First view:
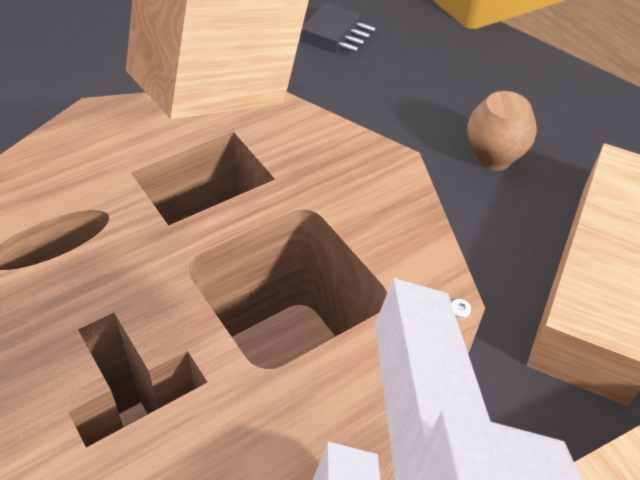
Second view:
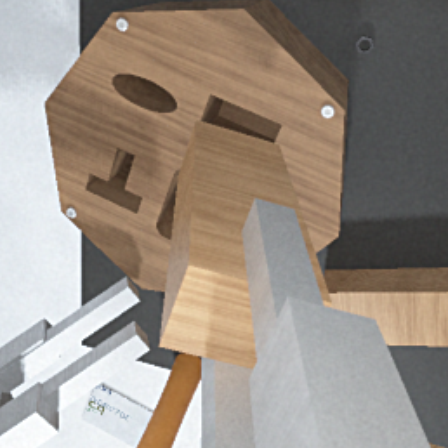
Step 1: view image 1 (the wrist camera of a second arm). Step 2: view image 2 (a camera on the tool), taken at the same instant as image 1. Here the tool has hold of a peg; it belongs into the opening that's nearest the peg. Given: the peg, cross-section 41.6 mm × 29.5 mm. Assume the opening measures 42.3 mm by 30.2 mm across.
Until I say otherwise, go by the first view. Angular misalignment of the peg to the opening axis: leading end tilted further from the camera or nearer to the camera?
Nearer
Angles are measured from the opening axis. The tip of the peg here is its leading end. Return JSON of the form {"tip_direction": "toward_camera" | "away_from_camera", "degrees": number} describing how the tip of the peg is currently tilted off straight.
{"tip_direction": "toward_camera", "degrees": 9}
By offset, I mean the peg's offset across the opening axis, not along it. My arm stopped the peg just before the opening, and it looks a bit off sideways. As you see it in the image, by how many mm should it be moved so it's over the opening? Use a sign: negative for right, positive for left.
+4.1 mm
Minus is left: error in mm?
4.1 mm
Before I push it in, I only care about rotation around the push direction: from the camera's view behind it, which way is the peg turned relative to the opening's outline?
Counterclockwise
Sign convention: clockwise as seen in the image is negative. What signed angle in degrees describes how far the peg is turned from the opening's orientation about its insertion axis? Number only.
2
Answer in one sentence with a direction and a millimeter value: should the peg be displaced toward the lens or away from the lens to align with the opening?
It should be displaced 2.2 mm toward the lens.
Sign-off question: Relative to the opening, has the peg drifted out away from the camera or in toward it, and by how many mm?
Out away from the camera, 2.2 mm
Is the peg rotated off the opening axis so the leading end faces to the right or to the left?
Left
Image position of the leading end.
(206, 87)
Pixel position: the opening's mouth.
(203, 175)
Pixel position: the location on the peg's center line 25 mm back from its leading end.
(218, 13)
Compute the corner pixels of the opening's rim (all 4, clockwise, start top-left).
(130, 172), (233, 131), (275, 179), (168, 225)
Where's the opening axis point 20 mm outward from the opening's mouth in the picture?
(198, 133)
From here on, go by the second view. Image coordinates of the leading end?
(228, 159)
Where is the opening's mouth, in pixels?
(236, 133)
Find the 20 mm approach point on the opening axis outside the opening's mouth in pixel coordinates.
(227, 145)
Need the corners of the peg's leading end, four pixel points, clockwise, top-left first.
(196, 119), (279, 144), (258, 196), (178, 174)
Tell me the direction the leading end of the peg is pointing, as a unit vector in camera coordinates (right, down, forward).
[0.00, -0.41, 0.91]
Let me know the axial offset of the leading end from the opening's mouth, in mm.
37.1 mm
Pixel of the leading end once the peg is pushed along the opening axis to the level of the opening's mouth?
(244, 136)
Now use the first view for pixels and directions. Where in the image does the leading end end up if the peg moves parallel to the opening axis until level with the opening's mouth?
(213, 170)
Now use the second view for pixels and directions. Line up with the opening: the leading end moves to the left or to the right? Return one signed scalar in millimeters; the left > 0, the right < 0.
4.5
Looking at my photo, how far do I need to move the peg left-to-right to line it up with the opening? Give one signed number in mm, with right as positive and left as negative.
-4.5 mm
